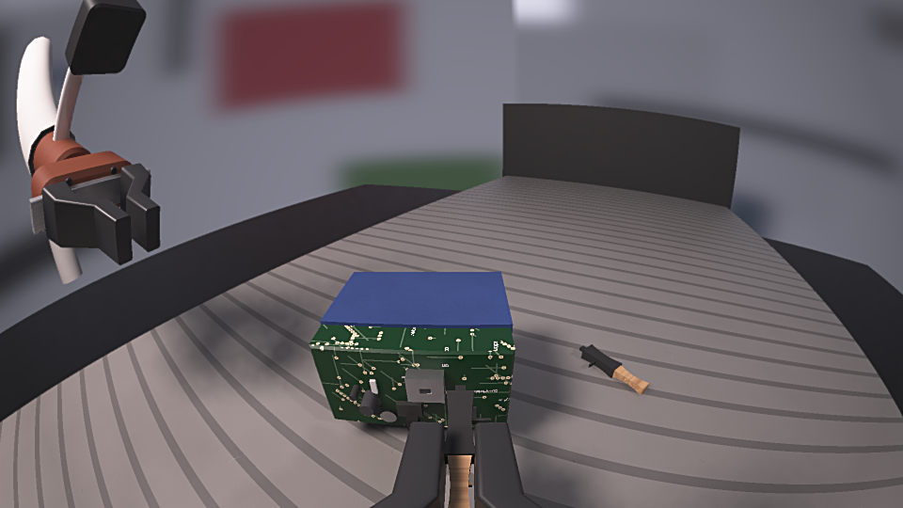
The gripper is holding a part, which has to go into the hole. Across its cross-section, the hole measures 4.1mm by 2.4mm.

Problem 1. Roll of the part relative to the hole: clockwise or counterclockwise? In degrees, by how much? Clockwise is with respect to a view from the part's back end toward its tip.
Can't tell exactly from this view: probably between 24 degrees clockwise and 11 degrees counterclockwise. I'd look again from closer, or from another side.
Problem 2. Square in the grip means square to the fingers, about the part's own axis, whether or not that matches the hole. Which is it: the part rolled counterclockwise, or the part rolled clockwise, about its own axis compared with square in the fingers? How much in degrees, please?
Unclear from this view: somewhere between 15 degrees clockwise and 20 degrees counterclockwise. I'd look again from closer, or from another side.
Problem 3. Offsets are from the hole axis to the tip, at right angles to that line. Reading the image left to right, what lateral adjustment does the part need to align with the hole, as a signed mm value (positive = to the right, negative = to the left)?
-12.3 mm
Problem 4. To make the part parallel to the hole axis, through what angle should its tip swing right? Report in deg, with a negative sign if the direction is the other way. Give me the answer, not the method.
1
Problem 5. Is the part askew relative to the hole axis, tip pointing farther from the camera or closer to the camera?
Closer
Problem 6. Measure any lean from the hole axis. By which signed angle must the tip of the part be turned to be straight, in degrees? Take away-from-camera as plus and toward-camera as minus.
+4°
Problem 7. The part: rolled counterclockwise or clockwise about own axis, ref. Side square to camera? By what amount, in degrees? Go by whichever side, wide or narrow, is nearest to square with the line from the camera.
Unclear from this view: somewhere between 4 degrees clockwise and 31 degrees counterclockwise. A closer look or another angle would help.
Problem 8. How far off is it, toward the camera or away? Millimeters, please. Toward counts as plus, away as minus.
+5.0 mm
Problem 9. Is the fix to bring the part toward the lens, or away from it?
Away from the lens, 5.0 mm.
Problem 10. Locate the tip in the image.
x=460, y=386
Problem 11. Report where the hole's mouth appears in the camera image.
x=425, y=391
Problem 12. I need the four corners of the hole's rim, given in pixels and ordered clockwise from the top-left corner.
x=419, y=389, x=430, y=389, x=431, y=393, x=419, y=393
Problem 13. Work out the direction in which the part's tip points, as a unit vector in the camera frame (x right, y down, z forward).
[0.01, -0.45, 0.90]
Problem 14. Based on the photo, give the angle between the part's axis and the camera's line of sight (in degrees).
49 degrees
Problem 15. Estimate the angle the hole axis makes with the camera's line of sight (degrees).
46 degrees
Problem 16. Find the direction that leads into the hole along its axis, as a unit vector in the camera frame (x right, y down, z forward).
[0.02, -0.38, 0.92]
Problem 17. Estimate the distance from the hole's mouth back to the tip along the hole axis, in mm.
0.9 mm
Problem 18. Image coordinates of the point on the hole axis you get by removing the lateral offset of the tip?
x=424, y=393
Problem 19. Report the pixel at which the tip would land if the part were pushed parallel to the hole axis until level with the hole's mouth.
x=460, y=384
